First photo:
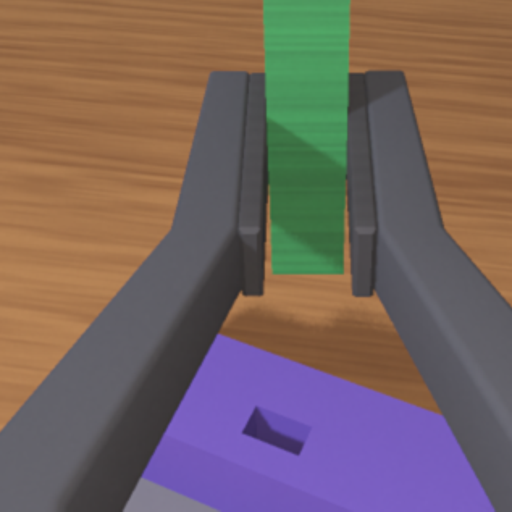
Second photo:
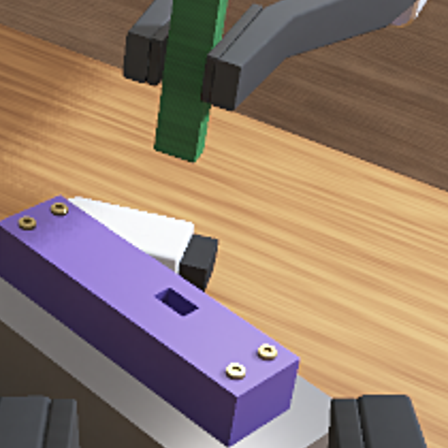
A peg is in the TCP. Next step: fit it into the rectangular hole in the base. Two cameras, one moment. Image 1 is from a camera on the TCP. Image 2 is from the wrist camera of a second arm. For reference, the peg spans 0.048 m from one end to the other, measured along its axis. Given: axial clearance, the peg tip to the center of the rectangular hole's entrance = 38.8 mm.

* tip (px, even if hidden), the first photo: x=307, y=263
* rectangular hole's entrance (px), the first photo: x=277, y=430
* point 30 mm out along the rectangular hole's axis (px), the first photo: x=277, y=302
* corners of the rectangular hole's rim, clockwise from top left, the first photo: x=256, y=405, x=312, y=427, x=298, y=456, x=241, y=433
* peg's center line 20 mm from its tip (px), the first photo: x=307, y=151
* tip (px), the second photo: x=178, y=153
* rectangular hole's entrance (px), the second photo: x=176, y=302
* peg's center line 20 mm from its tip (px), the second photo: x=190, y=71
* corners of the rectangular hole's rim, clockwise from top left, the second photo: x=153, y=296, x=169, y=287, x=199, y=308, x=183, y=317
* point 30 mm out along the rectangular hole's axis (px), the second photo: x=190, y=194
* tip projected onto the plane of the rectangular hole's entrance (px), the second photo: x=160, y=295
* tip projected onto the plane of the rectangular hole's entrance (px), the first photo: x=303, y=433
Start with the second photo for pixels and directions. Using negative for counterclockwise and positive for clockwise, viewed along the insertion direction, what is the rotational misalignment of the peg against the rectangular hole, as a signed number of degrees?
-23°
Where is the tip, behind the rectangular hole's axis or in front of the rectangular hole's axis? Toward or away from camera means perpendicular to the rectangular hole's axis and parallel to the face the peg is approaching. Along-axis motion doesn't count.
behind
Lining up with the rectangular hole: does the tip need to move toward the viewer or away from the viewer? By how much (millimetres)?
toward, 2 mm
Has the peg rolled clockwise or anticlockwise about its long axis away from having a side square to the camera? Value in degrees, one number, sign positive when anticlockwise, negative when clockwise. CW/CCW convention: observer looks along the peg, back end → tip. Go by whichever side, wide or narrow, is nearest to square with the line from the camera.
-18
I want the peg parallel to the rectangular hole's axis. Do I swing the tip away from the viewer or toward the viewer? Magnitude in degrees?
toward, 1 deg
